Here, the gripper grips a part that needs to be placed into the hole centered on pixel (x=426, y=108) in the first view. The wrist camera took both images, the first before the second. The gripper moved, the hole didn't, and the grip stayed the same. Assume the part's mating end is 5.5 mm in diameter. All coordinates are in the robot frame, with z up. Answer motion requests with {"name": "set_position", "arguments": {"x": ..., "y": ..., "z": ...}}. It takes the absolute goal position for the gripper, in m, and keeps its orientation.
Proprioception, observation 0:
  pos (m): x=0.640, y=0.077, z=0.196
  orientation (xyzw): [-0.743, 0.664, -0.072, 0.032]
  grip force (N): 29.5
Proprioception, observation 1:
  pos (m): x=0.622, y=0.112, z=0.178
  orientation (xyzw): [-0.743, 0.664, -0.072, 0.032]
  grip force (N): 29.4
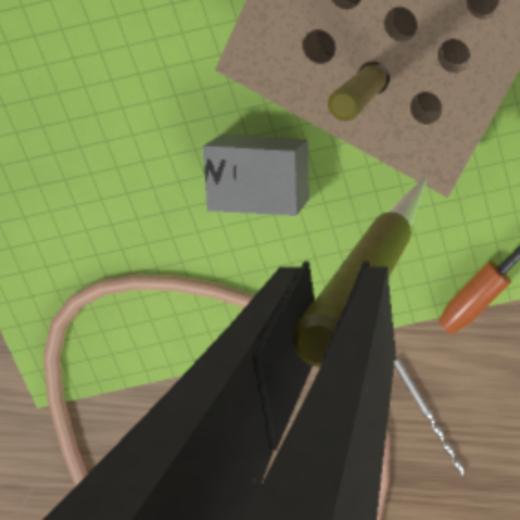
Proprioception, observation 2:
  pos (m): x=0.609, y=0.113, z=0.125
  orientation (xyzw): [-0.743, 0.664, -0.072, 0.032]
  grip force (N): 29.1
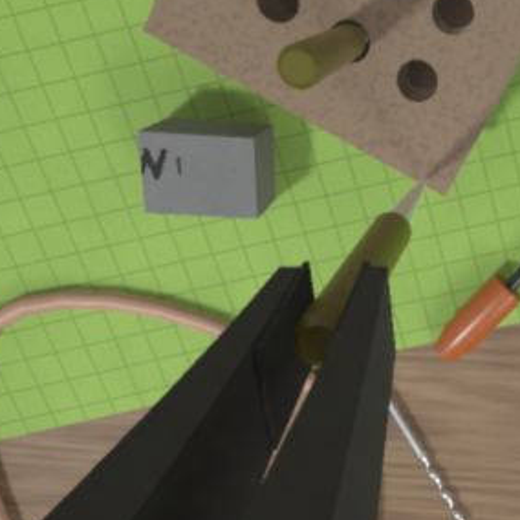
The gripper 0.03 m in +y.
{"name": "set_position", "arguments": {"x": 0.609, "y": 0.143, "z": 0.125}}
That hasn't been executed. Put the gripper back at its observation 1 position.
{"name": "set_position", "arguments": {"x": 0.622, "y": 0.112, "z": 0.178}}
